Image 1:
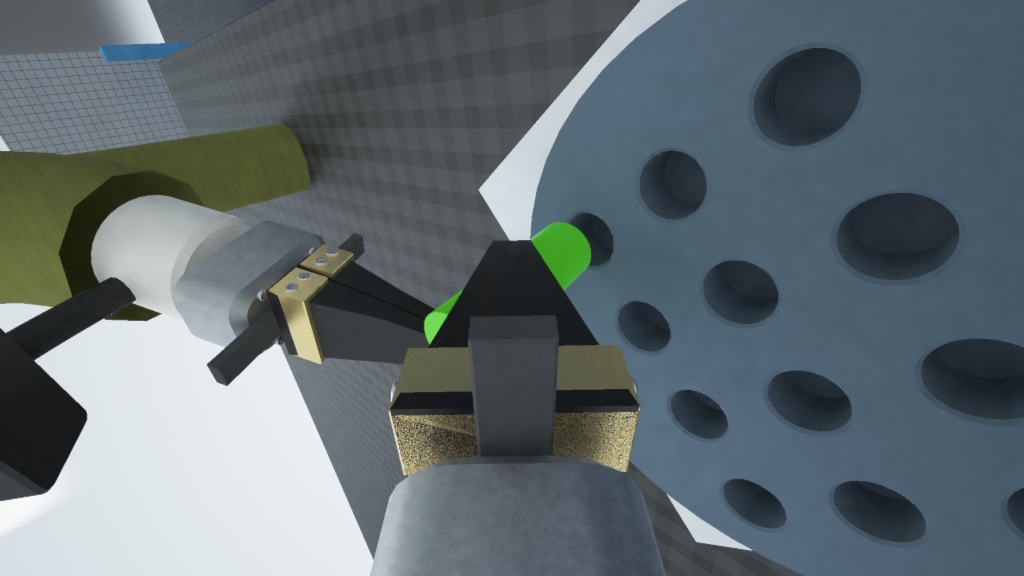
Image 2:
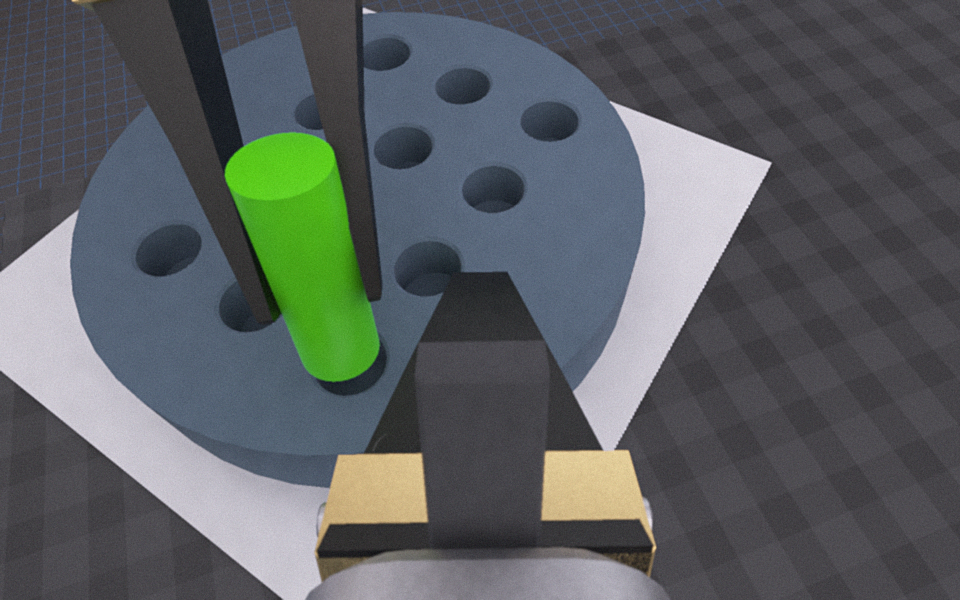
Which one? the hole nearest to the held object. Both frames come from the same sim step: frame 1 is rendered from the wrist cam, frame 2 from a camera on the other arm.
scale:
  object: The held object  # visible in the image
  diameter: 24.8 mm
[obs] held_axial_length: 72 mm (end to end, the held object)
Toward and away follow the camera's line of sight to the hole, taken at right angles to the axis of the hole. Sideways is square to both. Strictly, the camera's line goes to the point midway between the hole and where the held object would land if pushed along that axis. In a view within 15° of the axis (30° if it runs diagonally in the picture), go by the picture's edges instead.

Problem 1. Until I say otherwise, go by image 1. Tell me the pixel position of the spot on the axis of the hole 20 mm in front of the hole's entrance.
[560, 256]
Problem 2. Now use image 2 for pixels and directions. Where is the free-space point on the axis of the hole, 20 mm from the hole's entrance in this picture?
[335, 331]
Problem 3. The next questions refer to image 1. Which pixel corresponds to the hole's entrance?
[587, 241]
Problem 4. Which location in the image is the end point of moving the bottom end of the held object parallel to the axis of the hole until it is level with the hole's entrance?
[582, 239]
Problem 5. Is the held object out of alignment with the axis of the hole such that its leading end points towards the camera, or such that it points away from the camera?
Away
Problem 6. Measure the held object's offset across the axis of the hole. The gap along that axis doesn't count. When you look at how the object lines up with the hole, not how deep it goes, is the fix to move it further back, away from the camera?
No
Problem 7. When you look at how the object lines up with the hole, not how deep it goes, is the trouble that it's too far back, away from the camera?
Yes
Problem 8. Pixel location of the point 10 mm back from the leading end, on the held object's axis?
[553, 259]
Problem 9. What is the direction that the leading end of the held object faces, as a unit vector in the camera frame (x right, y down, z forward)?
[0.58, -0.48, 0.66]
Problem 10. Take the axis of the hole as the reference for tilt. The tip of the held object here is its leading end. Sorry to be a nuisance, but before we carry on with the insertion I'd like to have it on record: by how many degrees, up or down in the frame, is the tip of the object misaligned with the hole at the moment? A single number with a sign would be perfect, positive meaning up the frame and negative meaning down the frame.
+7°
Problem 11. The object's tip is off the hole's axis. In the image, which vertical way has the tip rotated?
Up
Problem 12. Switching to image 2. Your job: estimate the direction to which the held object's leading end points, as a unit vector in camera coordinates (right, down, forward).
[0.02, 0.64, 0.76]
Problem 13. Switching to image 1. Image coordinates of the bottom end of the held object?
[564, 249]
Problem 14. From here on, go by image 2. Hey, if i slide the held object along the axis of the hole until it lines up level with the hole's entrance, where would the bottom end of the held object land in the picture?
[349, 366]
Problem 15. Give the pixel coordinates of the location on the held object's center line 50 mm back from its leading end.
[303, 234]
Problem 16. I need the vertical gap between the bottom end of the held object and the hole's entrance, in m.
0.0133 m
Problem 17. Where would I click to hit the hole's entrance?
[349, 359]
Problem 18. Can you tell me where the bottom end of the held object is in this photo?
[340, 348]
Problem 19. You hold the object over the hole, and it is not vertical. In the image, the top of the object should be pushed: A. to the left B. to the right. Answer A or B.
A
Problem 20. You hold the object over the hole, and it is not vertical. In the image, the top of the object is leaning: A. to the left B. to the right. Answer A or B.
B
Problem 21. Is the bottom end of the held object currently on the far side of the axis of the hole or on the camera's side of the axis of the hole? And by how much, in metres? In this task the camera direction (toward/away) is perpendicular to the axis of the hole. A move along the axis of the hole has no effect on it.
Camera's side, 0.0024 m
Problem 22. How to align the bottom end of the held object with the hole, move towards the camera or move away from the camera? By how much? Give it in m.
Away, 0.0024 m
